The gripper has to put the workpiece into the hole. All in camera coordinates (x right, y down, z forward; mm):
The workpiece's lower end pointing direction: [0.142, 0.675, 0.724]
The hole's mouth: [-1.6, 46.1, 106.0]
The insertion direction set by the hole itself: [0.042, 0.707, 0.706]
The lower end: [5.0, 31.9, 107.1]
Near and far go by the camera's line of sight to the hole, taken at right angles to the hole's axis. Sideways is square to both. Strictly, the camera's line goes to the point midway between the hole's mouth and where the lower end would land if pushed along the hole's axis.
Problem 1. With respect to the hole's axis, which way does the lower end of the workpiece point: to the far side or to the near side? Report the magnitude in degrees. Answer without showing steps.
Far side, 2°
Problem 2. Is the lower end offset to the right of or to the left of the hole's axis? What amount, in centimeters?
Right, 0.76 cm
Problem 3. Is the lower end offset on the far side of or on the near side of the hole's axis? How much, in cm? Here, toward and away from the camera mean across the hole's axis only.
Far side, 1.04 cm
